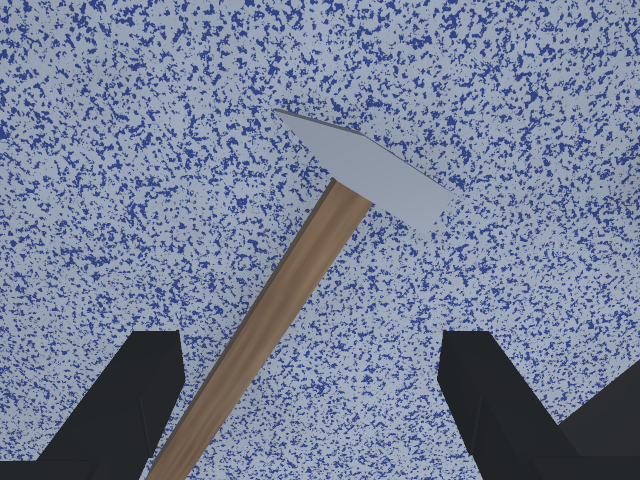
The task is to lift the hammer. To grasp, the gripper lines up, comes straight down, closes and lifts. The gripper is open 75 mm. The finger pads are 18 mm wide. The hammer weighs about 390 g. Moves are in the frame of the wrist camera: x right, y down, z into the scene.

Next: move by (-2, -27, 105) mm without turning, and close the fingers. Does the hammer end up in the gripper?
Yes.

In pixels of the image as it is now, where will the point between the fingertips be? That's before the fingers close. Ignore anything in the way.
(312, 251)

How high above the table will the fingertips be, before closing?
6 mm

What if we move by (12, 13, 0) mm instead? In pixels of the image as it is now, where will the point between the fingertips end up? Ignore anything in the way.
(353, 399)

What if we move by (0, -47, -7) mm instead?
(311, 192)

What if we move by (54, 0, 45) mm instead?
(448, 323)

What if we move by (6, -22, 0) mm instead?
(331, 278)

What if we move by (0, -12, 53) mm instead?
(314, 290)

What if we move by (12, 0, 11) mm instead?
(350, 345)

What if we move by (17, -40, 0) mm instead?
(370, 218)

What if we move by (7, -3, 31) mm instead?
(331, 324)
